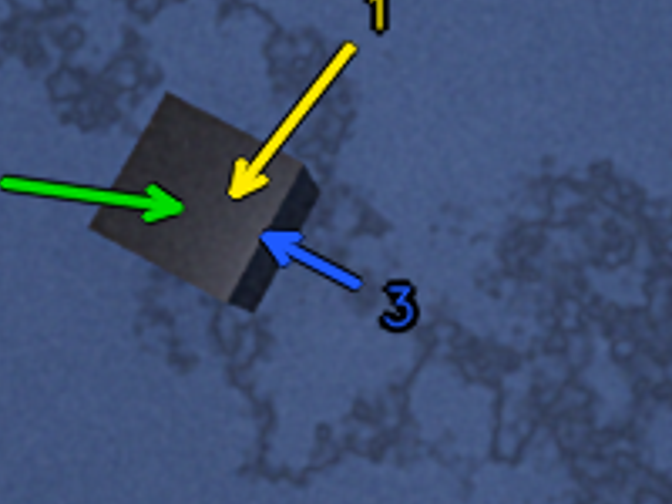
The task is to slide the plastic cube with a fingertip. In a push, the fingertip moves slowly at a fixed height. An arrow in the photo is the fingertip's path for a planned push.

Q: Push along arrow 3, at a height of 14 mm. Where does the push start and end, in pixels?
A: From [356, 283] to [267, 236]

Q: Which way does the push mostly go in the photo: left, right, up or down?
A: left

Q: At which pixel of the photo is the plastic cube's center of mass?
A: [213, 209]

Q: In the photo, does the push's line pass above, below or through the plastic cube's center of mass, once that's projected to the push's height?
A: Through it

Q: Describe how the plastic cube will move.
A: It slides along with almost no turn.
